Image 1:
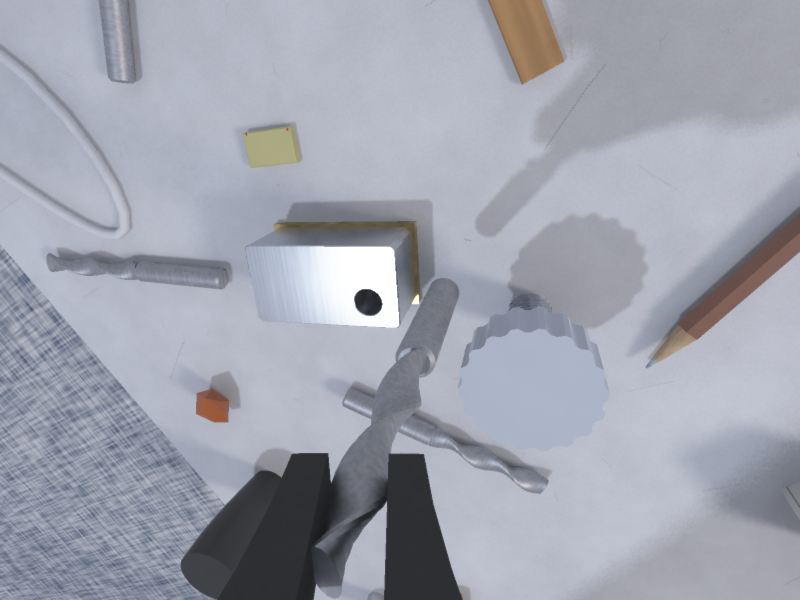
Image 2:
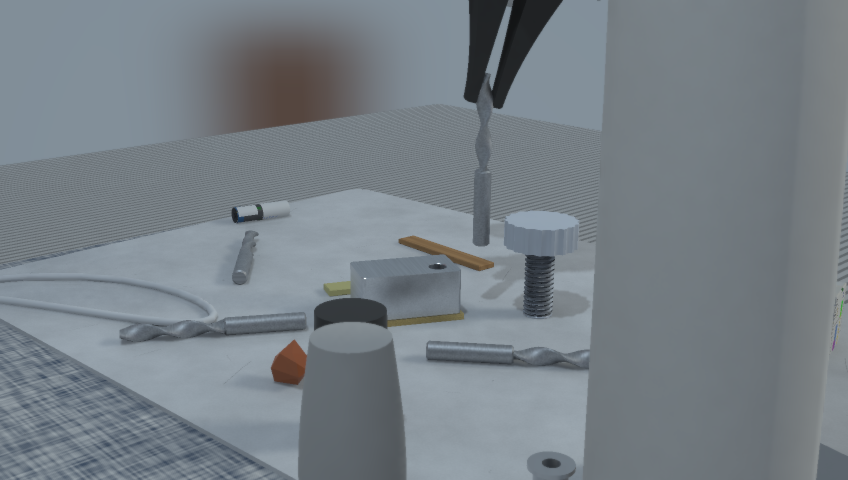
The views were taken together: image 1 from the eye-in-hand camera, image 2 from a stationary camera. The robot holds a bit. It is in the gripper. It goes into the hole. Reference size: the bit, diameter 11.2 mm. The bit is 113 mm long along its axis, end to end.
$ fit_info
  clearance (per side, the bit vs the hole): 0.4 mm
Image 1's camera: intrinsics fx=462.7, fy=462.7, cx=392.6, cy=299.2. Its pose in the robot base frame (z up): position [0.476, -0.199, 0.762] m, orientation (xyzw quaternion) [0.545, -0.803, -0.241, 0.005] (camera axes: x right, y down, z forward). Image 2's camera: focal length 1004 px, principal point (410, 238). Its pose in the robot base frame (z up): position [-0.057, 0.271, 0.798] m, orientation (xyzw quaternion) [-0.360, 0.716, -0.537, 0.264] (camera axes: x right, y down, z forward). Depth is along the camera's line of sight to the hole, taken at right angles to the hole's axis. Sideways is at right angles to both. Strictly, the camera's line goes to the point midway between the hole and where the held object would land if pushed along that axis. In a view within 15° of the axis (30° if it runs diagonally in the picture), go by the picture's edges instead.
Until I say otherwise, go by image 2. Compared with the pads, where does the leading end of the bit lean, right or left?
Right

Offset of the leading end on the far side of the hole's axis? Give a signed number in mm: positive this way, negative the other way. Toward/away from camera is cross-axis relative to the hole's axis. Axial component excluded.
20.6

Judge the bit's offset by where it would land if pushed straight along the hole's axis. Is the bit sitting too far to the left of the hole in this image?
No

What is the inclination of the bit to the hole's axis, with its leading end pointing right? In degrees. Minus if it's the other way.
0

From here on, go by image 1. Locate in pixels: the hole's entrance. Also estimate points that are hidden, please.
(367, 302)

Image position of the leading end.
(444, 291)

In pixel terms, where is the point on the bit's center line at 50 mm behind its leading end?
(414, 360)

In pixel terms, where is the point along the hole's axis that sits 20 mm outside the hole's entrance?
(351, 323)

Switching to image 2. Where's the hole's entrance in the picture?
(437, 266)

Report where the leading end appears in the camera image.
(481, 244)

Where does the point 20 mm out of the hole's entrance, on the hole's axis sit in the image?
(437, 236)

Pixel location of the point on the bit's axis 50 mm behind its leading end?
(483, 171)

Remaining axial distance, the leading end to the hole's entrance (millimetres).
9.3 mm

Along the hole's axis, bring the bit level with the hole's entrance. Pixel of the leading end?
(480, 257)

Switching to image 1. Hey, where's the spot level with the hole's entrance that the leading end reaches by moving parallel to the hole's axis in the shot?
(448, 281)
